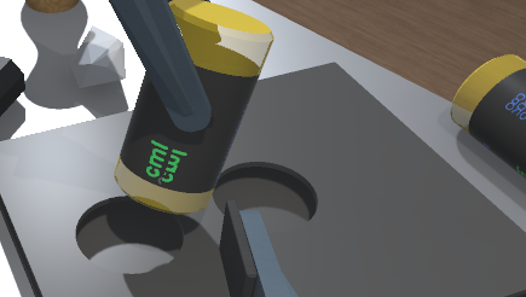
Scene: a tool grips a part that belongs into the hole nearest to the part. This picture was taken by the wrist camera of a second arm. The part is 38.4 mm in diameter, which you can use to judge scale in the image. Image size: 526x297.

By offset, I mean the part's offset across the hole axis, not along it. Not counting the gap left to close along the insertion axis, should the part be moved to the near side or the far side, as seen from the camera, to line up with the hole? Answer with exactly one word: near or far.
near
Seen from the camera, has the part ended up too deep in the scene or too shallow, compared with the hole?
Too deep
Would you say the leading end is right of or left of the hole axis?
right
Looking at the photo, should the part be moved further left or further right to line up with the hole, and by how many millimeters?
Further left, 11 mm
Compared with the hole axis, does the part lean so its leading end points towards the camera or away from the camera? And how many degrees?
towards, 16.6°
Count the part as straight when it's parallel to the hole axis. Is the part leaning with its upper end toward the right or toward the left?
Its upper end is leaning toward the right.
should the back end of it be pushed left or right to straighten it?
left
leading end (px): [160, 190]
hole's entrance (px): [129, 232]
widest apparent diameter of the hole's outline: 108 px
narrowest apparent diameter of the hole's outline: 78 px
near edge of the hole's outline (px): [126, 273]
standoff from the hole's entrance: 0.016 m
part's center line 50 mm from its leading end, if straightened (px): [169, 81]
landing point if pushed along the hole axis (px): [157, 219]
